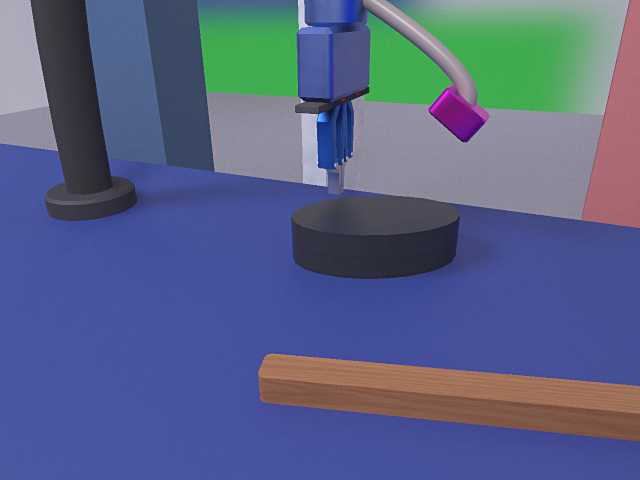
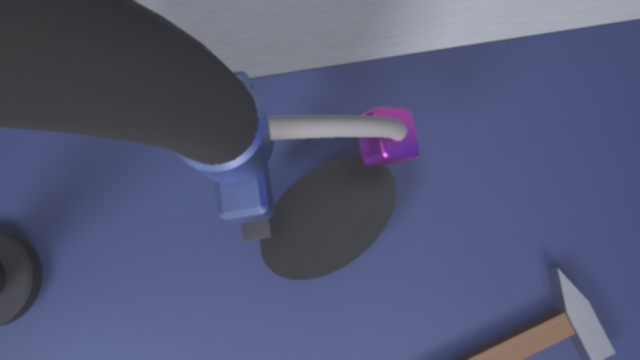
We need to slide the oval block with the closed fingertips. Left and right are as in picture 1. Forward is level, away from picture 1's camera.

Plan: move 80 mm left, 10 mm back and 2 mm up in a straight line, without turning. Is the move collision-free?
Yes.
